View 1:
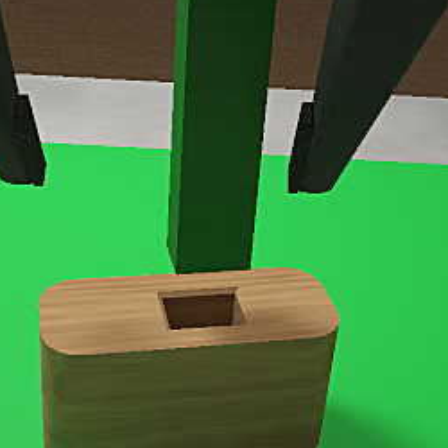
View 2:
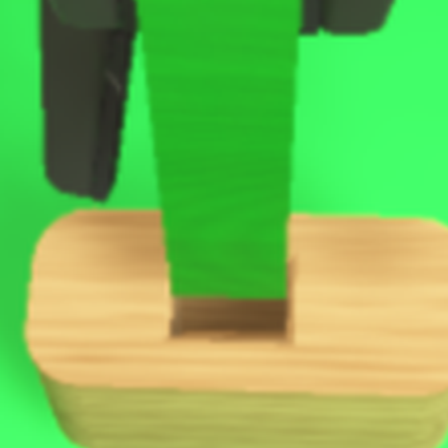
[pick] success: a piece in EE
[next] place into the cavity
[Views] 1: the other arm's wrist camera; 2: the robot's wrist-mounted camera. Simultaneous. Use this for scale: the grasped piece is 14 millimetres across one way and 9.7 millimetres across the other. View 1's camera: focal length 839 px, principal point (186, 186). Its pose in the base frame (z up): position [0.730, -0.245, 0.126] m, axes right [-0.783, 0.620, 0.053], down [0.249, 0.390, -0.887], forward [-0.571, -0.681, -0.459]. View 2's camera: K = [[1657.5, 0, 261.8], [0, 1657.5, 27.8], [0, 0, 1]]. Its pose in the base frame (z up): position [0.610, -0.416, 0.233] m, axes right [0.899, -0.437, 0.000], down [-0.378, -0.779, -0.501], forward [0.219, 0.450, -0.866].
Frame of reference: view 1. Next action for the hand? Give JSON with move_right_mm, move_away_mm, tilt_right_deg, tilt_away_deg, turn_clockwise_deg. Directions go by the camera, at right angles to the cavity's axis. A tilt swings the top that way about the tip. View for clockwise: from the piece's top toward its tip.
{"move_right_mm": 0.1, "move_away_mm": 0.2, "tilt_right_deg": 0, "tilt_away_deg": 0, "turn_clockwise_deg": 0}
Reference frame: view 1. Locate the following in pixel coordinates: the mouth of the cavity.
(204, 307)
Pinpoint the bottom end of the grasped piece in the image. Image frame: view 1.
(207, 259)
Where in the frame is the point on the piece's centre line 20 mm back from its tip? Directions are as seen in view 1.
(214, 163)
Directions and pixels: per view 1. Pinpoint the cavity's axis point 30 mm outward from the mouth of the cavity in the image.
(215, 168)
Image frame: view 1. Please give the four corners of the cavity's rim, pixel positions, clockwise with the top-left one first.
(161, 294), (235, 289), (248, 321), (170, 326)
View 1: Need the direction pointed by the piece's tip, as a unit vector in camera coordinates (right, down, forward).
[-0.05, 0.89, 0.46]
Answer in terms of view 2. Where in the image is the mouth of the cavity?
(229, 295)
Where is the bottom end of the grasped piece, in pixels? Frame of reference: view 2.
(229, 261)
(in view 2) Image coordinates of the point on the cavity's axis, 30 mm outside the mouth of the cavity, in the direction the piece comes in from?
(225, 200)
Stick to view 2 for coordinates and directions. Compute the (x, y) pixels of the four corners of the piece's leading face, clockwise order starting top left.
(178, 226), (283, 230), (281, 297), (174, 293)
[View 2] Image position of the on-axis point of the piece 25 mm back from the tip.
(227, 175)
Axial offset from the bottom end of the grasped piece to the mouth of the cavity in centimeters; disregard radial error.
1.11 cm
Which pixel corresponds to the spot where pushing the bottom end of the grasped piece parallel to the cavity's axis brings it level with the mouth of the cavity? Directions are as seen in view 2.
(230, 294)
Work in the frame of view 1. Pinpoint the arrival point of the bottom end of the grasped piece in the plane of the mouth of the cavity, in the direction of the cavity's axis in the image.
(203, 308)
